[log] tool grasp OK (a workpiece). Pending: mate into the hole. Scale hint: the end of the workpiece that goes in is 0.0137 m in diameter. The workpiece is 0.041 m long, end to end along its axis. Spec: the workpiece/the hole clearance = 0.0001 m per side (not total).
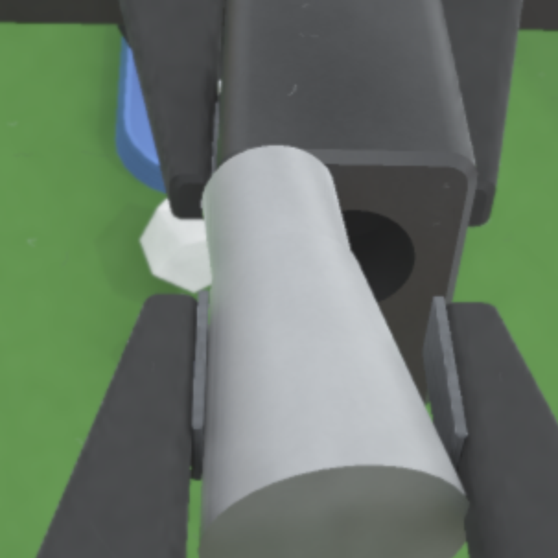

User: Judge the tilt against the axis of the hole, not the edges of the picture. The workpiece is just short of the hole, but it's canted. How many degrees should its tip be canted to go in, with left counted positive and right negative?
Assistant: -8°
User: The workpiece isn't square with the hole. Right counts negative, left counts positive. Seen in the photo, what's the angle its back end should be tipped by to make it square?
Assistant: 8°
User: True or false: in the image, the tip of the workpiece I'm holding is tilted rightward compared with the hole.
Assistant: False
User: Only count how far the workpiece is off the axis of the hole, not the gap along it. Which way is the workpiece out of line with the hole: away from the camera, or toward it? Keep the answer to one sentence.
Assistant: It is out of line toward the camera.
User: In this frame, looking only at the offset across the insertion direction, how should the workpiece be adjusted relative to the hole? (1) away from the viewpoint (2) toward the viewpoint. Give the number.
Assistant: 1
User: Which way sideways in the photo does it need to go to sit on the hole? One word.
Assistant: right
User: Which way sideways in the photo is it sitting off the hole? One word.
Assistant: left
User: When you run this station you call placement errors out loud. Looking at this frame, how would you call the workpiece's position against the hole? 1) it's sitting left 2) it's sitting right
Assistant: 1
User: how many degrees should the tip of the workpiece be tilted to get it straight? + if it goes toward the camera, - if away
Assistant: -7°
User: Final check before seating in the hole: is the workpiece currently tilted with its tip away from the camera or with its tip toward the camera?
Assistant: It is tilted with its tip 7° toward the camera.
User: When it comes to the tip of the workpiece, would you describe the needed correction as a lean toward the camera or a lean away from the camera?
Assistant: Away
